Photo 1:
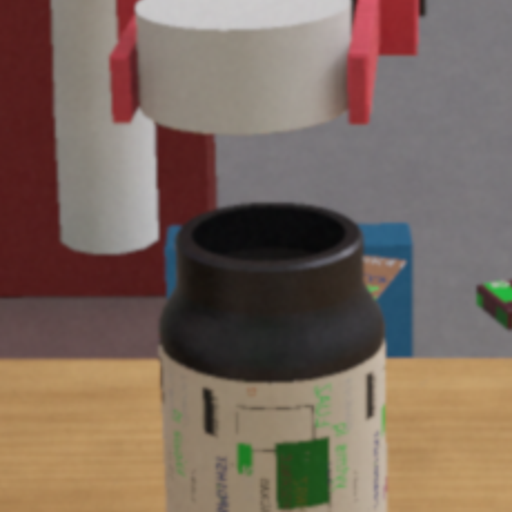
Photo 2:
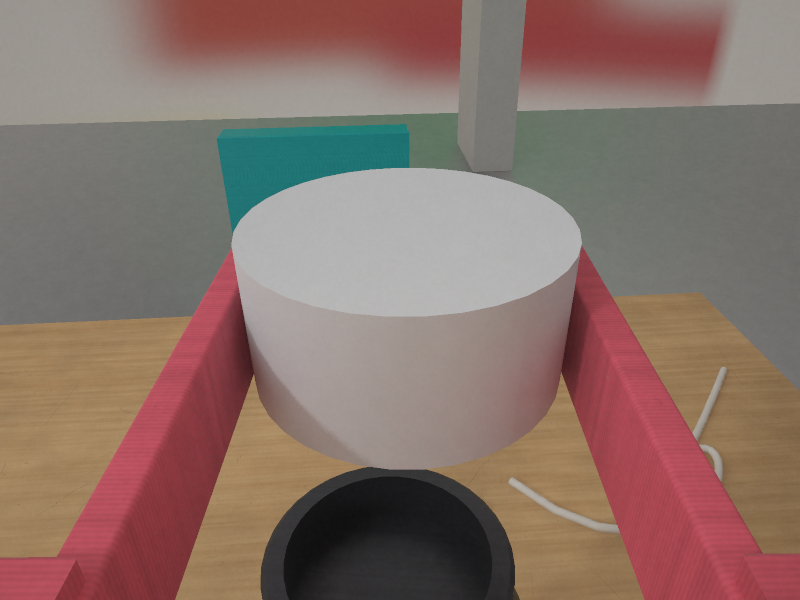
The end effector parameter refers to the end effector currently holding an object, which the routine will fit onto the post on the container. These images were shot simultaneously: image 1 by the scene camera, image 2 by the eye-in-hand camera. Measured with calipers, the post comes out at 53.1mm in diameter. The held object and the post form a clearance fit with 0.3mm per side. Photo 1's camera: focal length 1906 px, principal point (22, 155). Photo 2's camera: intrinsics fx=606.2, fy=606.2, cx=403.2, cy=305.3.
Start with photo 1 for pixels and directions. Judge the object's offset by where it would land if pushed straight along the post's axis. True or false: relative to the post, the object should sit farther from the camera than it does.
True
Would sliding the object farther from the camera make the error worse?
No
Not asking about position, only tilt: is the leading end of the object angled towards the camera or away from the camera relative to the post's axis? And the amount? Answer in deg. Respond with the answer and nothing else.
1° towards
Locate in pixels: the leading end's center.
(244, 103)
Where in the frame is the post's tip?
(268, 232)
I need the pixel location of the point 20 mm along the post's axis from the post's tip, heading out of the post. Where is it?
(266, 166)
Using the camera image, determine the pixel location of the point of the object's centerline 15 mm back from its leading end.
(243, 50)
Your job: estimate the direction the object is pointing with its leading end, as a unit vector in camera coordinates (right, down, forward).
[0.06, 0.95, 0.30]
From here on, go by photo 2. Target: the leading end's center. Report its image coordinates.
(407, 358)
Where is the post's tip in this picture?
(388, 554)
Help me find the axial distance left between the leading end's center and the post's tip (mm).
41.9
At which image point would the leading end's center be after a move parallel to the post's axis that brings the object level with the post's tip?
(408, 508)
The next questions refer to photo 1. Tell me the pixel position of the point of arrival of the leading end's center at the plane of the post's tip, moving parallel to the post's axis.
(248, 248)
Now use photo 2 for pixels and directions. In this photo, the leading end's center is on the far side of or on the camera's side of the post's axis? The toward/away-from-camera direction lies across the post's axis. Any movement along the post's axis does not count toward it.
far side
